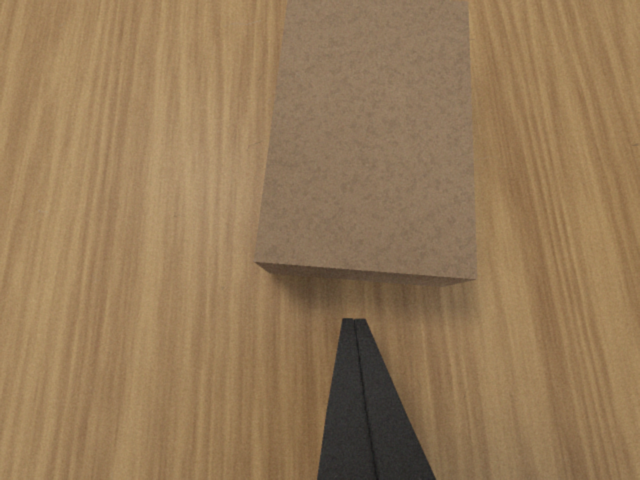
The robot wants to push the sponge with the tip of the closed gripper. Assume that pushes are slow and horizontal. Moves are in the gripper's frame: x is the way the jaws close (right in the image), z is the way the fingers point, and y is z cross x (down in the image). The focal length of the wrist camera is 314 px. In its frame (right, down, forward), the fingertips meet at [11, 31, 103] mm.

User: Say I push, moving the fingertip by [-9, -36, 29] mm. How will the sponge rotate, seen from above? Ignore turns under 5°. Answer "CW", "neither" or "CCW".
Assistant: CW
